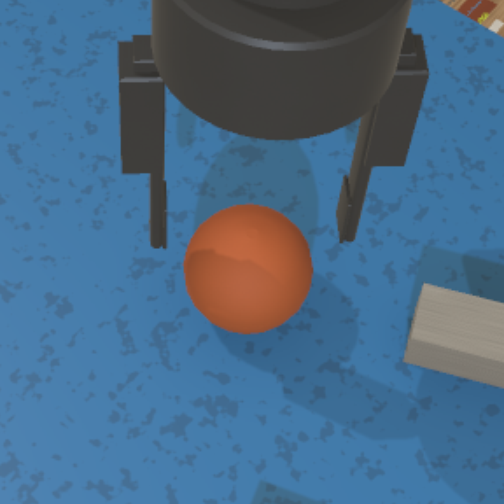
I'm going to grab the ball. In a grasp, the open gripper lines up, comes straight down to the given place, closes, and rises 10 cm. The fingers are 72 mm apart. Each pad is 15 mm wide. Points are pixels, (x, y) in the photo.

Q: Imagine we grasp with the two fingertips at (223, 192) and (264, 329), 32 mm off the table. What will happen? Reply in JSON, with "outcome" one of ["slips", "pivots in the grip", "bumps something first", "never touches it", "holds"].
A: {"outcome": "holds"}
